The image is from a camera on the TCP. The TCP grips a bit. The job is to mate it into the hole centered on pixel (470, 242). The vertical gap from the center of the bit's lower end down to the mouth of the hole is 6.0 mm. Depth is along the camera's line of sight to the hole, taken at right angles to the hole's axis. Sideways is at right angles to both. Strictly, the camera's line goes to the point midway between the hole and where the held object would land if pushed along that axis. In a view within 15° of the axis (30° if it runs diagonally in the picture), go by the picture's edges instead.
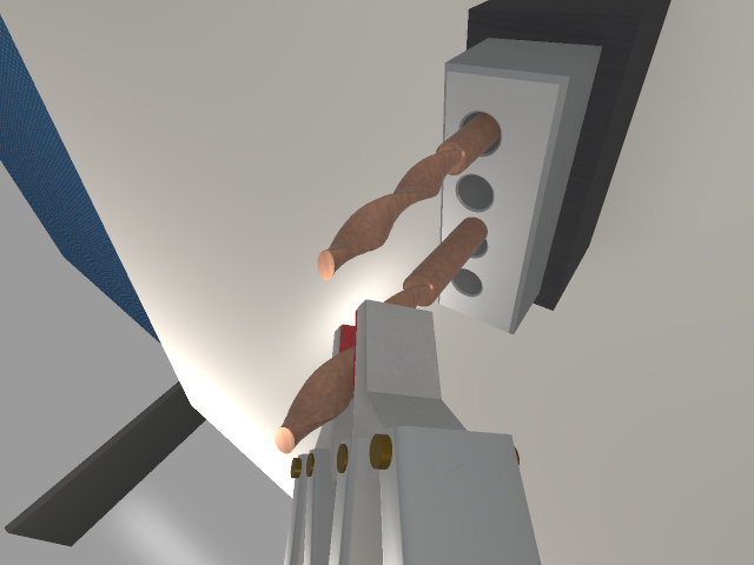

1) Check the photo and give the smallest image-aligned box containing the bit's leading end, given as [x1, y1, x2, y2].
[463, 218, 485, 239]
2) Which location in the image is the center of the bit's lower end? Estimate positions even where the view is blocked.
(474, 229)
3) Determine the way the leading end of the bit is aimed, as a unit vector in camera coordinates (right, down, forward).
[0.52, -0.49, 0.70]
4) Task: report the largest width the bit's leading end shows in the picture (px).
23
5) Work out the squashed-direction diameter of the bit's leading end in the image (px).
20
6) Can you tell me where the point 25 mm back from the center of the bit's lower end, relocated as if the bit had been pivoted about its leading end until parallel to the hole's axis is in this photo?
(436, 272)
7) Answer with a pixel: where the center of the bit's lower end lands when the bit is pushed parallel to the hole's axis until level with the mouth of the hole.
(482, 220)
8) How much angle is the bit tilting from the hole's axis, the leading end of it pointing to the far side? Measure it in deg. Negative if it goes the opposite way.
10
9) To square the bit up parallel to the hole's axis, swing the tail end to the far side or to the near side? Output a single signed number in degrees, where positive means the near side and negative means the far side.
-10
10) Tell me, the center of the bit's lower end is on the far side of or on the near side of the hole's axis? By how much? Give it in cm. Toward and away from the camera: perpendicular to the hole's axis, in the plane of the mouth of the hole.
1.1 cm to the near side
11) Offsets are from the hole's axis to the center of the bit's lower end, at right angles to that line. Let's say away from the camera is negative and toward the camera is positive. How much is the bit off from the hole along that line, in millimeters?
+11 mm
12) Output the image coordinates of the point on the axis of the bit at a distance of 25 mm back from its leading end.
(443, 263)
